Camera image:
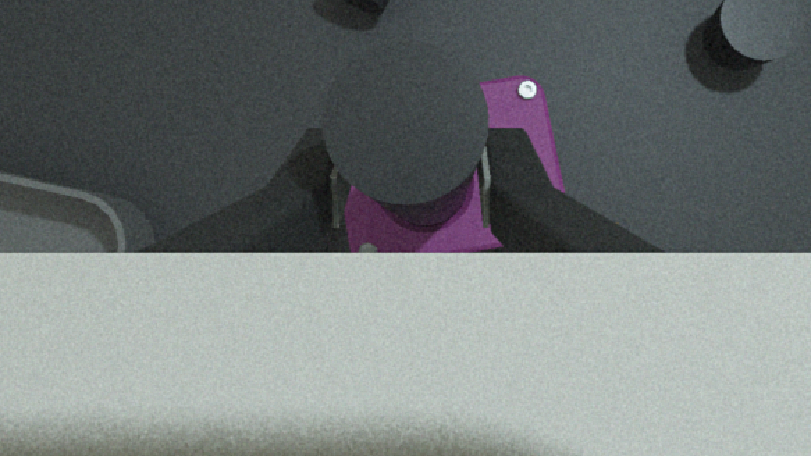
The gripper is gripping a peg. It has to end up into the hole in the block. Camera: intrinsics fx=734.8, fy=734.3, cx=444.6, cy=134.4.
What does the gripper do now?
It's lined up and straight, so guide it straight in.
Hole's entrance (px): (424, 182)
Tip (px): (424, 182)
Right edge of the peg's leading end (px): (467, 182)
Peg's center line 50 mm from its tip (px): (418, 163)
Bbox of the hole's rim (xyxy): [381, 140, 468, 226]
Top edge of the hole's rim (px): (425, 140)
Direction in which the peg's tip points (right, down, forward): [0.00, 0.15, 0.99]
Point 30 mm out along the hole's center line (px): (422, 172)
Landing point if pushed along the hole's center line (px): (425, 183)
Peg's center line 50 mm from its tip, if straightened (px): (419, 163)
